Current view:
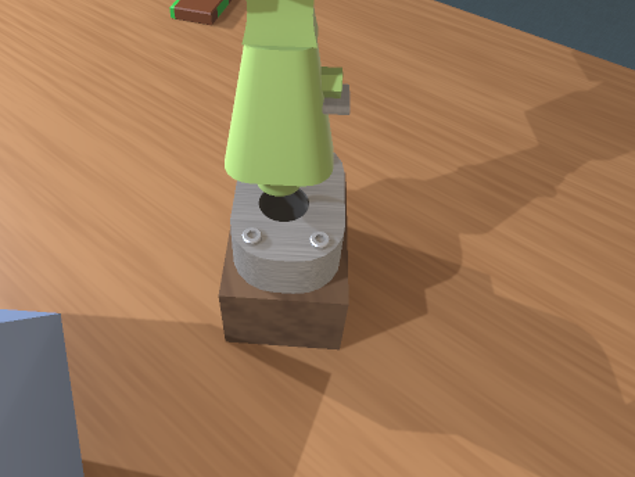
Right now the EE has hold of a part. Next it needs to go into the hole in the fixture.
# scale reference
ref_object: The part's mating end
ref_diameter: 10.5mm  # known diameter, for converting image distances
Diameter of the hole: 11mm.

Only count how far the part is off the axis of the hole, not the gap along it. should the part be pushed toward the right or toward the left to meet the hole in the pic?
toward the right
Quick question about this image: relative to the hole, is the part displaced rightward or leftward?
It's displaced leftward.
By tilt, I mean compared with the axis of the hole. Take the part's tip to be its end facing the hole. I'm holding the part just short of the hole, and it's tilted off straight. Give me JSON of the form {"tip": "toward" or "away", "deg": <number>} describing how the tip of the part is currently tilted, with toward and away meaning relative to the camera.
{"tip": "toward", "deg": 4}
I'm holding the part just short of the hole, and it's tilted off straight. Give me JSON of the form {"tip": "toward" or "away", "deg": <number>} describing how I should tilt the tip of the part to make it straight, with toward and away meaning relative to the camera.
{"tip": "away", "deg": 4}
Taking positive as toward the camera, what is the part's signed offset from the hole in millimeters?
-2.0 mm
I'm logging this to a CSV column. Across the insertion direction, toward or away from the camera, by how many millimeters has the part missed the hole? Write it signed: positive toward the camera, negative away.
-2.0
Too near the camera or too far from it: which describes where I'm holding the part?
Too far from it.
